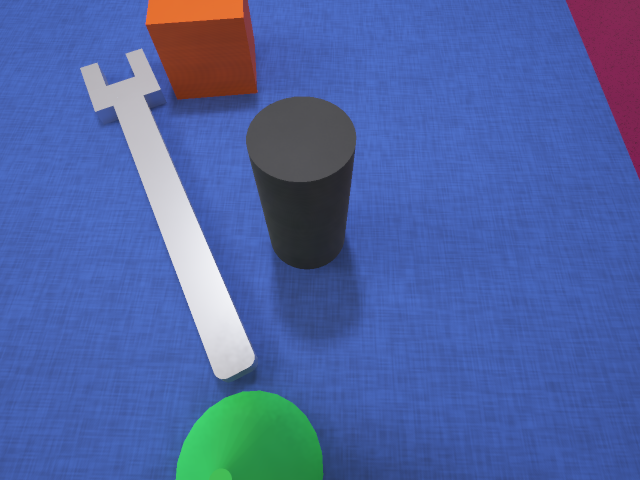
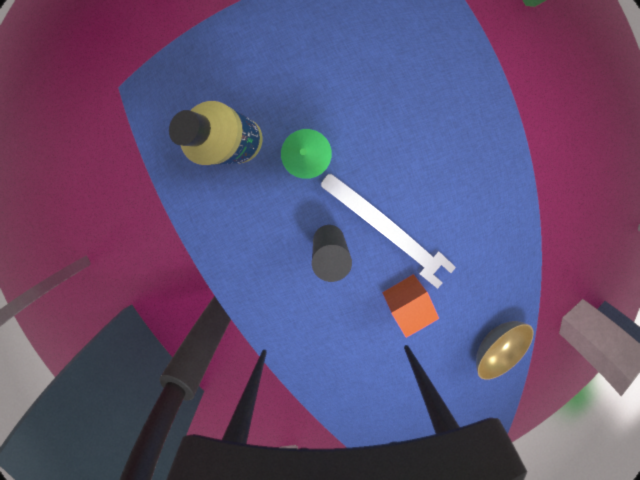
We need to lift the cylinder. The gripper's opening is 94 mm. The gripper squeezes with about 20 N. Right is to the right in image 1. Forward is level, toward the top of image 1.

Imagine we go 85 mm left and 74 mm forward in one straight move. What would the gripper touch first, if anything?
Nothing
